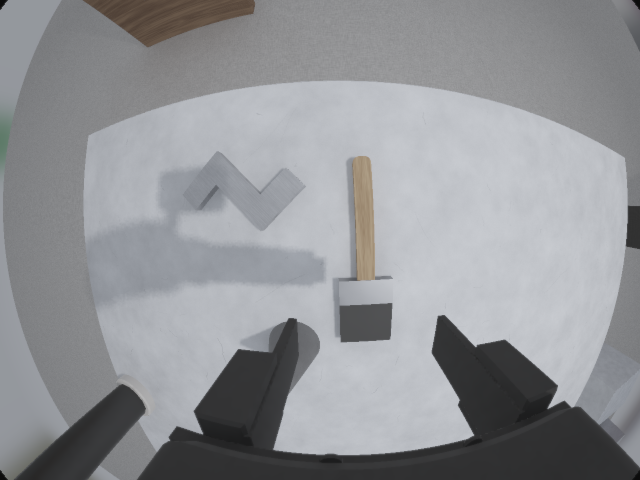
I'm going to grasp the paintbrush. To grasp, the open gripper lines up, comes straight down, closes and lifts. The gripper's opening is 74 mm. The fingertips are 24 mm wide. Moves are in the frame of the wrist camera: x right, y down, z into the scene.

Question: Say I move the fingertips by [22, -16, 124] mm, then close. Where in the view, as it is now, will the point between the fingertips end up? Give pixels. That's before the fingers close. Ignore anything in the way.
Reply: [366, 275]

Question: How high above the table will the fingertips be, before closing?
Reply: 9 mm

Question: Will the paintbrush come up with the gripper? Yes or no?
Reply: Yes

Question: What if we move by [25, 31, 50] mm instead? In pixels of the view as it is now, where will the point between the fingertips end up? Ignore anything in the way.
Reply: [386, 348]

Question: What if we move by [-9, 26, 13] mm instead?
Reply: [347, 369]

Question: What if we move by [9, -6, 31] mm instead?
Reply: [373, 311]

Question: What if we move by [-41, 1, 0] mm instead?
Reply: [289, 341]

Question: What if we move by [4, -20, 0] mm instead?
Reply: [377, 302]

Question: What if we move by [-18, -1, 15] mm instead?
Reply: [333, 327]

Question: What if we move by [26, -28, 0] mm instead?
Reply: [418, 286]

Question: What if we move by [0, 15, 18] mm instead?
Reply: [361, 349]
